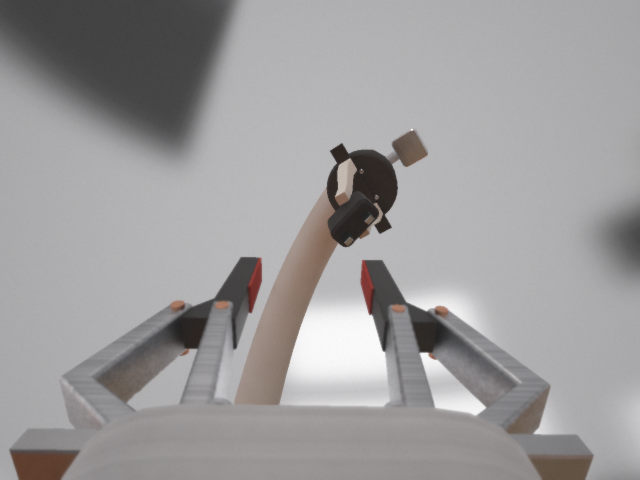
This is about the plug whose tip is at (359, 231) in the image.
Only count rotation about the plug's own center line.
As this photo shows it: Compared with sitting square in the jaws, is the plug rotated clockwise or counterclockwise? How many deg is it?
counterclockwise, 16°
